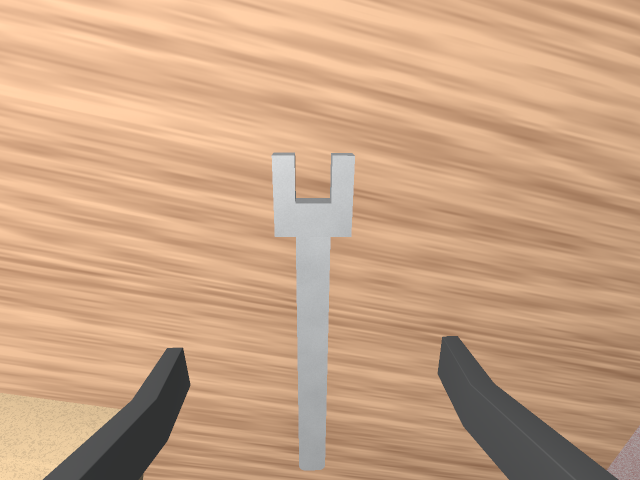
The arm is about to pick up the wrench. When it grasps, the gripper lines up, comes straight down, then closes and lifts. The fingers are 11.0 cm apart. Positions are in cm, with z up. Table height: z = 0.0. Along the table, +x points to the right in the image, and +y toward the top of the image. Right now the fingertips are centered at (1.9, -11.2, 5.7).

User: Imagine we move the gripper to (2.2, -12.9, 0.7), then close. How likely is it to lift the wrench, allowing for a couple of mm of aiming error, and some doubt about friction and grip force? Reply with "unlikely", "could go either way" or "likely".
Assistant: likely

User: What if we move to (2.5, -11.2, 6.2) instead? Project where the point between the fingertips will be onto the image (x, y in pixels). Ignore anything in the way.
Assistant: (331, 368)

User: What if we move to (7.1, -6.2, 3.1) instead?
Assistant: (425, 231)

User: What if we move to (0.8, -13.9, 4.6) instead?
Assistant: (292, 390)

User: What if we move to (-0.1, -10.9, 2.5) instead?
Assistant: (275, 314)

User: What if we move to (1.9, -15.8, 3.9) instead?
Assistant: (314, 407)

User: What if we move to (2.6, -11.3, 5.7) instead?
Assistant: (330, 363)

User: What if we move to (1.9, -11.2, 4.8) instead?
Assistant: (314, 346)
